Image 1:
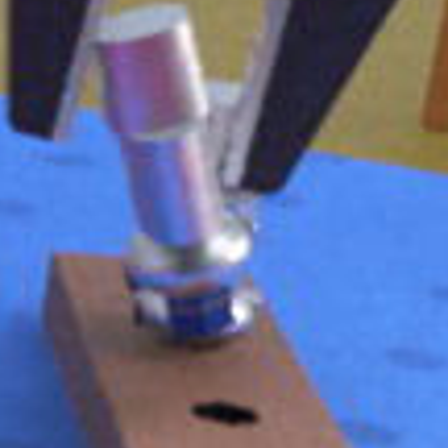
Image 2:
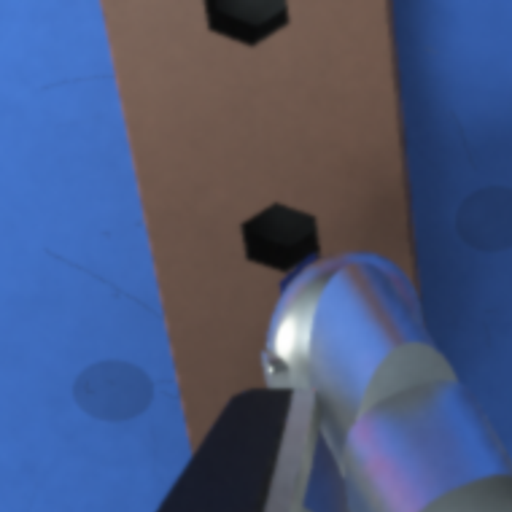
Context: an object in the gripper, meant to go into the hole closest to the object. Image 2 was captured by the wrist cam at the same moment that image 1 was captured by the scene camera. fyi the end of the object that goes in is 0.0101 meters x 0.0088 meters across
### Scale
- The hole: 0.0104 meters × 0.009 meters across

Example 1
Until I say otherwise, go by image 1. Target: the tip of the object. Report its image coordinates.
(203, 325)
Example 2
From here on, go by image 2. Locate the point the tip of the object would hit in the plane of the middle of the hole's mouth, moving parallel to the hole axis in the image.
(322, 225)
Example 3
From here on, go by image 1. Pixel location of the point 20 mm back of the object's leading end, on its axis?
(174, 191)
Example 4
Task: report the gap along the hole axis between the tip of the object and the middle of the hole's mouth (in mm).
13.1
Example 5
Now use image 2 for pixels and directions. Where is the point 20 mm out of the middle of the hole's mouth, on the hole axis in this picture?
(265, 338)
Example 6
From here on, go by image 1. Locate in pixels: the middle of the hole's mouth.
(225, 413)
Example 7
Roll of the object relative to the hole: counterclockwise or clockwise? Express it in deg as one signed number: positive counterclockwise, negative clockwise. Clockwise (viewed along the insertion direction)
-0.4
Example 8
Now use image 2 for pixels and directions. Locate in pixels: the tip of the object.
(317, 287)
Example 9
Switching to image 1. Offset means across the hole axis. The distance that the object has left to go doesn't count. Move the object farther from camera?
Yes
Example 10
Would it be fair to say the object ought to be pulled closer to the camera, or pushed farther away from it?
pushed
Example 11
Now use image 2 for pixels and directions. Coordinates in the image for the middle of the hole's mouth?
(281, 238)
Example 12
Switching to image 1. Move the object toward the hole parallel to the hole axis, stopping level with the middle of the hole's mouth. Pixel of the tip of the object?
(188, 413)
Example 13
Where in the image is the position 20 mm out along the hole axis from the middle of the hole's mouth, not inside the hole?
(248, 279)
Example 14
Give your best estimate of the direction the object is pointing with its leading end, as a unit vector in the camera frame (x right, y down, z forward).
[0.27, 0.88, 0.38]
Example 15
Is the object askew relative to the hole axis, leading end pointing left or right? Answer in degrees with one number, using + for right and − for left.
19.9
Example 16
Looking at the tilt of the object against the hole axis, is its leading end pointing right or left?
right
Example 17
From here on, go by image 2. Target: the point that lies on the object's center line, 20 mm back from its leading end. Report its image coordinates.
(374, 387)
